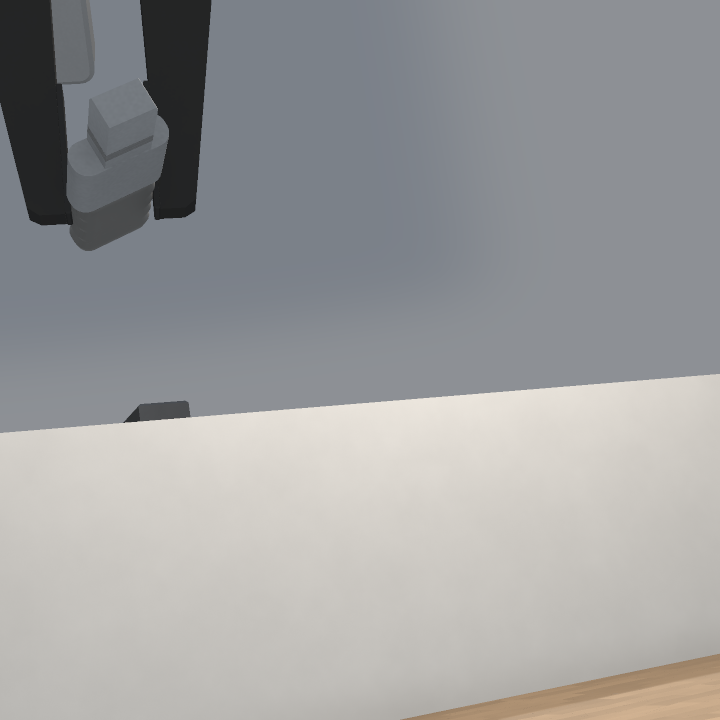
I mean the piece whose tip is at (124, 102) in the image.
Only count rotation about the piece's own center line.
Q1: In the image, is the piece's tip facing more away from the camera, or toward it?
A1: toward

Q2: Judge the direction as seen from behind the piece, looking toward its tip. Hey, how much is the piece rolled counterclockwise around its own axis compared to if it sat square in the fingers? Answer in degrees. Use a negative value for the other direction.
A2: -25
